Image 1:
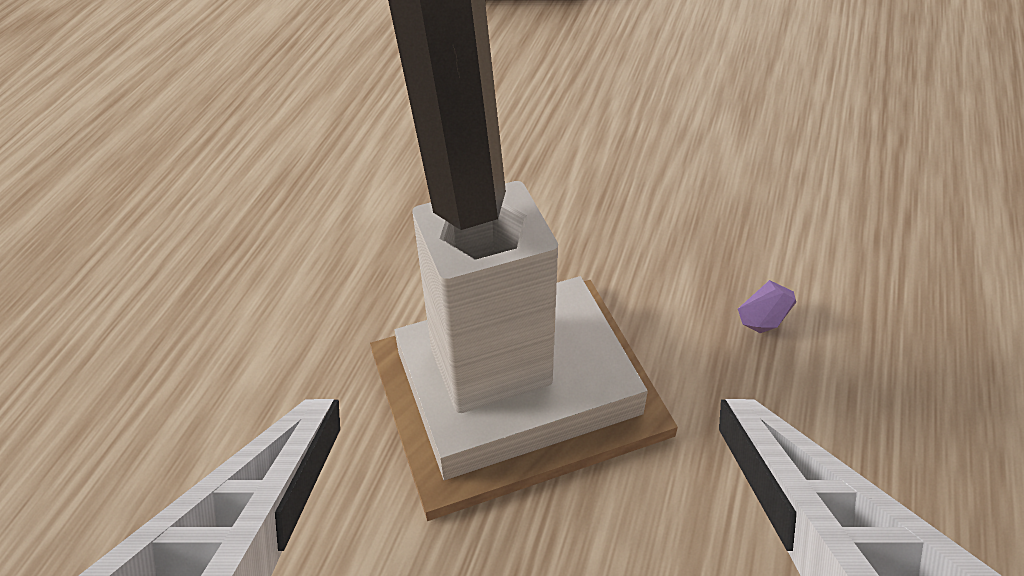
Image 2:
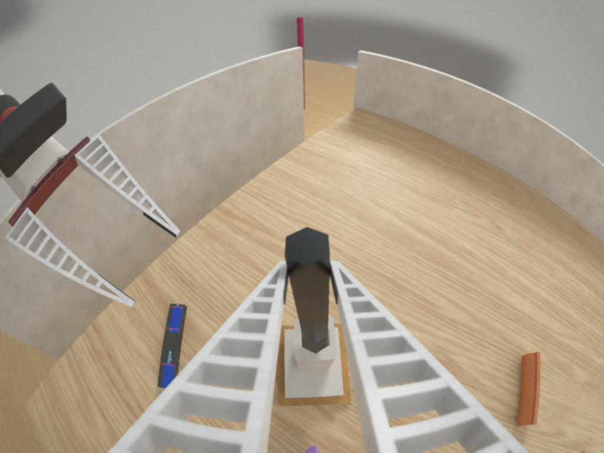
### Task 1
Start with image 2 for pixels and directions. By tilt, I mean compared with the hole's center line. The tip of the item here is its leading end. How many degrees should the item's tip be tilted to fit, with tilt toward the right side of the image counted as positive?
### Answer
-3°
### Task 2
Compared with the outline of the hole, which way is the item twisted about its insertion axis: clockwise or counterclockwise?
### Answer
It's twisted clockwise.
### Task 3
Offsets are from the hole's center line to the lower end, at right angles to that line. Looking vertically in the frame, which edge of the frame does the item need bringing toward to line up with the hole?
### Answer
The bottom edge
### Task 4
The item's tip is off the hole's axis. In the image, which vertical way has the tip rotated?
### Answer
Down
